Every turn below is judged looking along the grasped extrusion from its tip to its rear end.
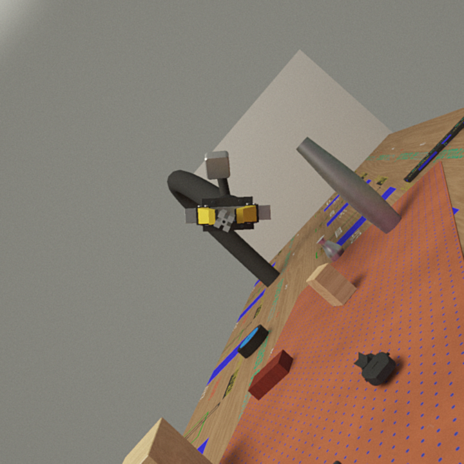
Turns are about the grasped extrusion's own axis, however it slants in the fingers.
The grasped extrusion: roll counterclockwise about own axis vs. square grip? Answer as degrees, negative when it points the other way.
-27
